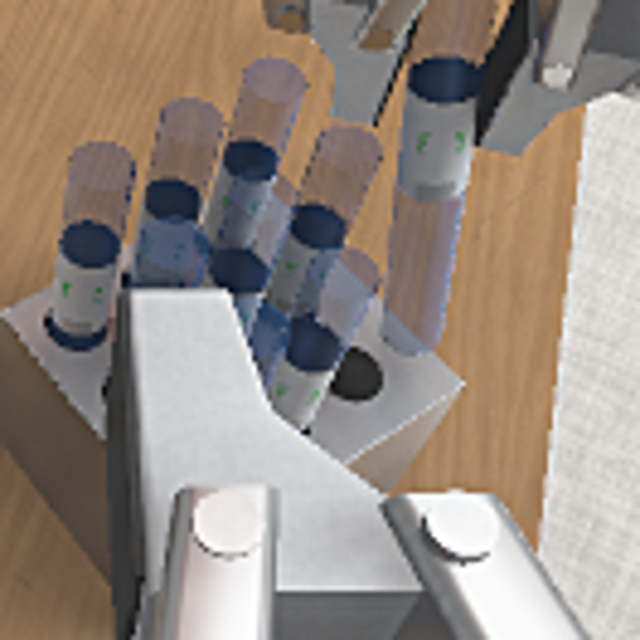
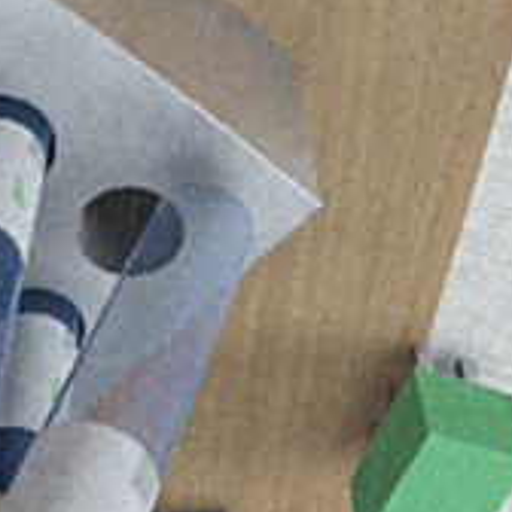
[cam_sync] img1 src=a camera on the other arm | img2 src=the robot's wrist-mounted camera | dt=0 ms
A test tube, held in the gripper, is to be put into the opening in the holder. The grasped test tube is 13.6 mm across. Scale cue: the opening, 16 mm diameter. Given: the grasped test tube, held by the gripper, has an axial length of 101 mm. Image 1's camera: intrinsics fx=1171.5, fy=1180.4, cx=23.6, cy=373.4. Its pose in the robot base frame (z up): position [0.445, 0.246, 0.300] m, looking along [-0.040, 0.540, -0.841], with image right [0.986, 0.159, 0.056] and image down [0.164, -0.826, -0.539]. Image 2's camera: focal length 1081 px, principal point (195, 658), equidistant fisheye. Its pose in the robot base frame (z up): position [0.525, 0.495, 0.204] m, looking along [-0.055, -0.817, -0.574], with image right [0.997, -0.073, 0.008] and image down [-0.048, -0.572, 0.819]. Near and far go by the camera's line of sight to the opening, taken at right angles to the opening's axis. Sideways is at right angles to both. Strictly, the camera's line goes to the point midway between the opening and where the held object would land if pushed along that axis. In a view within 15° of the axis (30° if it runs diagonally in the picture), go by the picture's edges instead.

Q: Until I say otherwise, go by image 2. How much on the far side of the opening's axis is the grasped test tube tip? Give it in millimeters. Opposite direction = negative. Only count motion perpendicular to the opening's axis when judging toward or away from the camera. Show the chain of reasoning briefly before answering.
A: Image 2: tip at (205, 223), opening at (129, 232)
Image 1: tip at (410, 335), opening at (350, 373)
Let g be the gap along the axis, d the offset away from image 2's camera, and s the offset to the right in image 2
s ≈ 10.5 mm
In image 2 it looks -1.9 mm out along the axis: 0.54 g + 0.84 d - 0.05 s = -1.9
In image 1 it looks 14.1 mm out along the axis: 0.61 g - 0.77 d + 0.21 s = 14.1
Solving: g = 9.6 mm, d = -7.8 mm
Final answer: -7.8
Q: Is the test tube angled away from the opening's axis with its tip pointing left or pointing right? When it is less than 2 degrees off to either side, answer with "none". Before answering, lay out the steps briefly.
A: Tip at (205, 223)
50 mm back along its center line: (94, 470)
If it were straight, that would be at (212, 487)
The difference has a component of 118.7 px left
At about 9.87 px/mm, that's 118.7 / 9.87 = 12.0 mm
Its back end leans asin(12.0 / 50) = 14° that way, so its tip points right
Final answer: right
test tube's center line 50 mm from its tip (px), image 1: (431, 179)
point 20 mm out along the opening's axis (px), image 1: (376, 325)
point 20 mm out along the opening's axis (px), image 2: (124, 312)
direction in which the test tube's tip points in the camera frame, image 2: [0.23, -0.78, 0.58]
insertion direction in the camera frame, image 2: [-0.01, -0.82, 0.57]
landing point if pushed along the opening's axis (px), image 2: (204, 188)
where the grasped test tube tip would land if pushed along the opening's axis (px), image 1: (397, 358)
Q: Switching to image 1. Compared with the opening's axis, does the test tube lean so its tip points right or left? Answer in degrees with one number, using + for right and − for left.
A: 14
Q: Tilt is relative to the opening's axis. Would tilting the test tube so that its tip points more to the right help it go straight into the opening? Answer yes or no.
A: no
